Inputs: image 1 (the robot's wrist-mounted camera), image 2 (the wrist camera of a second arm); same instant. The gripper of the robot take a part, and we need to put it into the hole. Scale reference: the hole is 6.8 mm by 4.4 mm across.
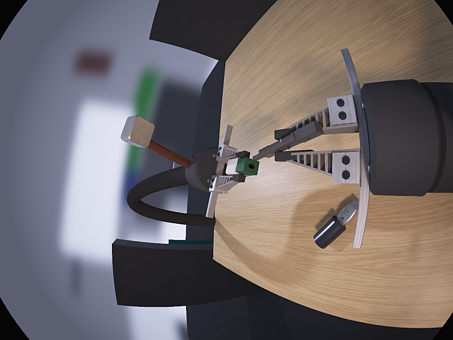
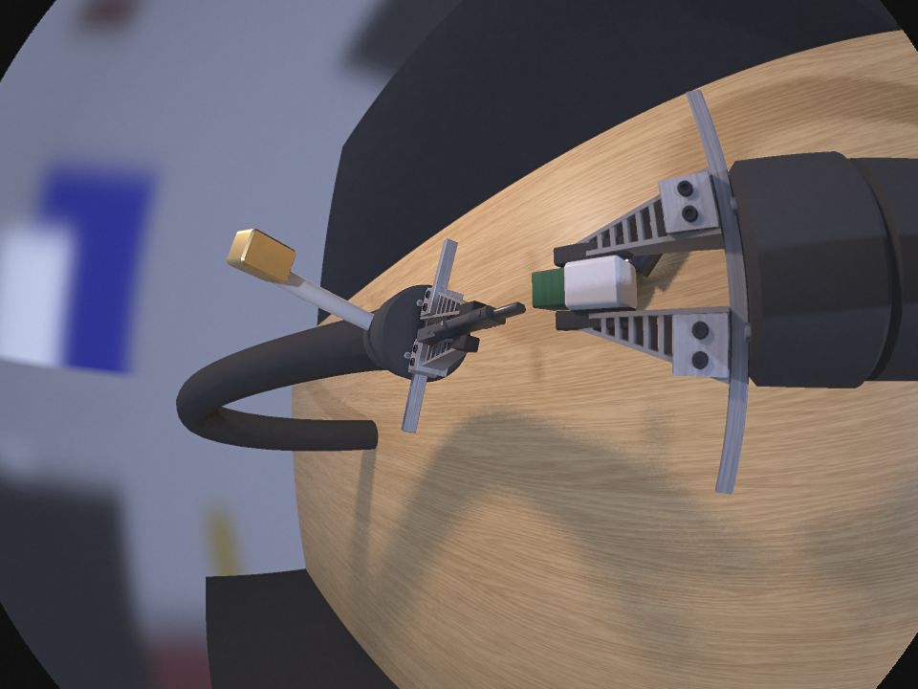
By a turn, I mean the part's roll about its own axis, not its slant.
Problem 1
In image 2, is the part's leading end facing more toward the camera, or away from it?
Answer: Toward
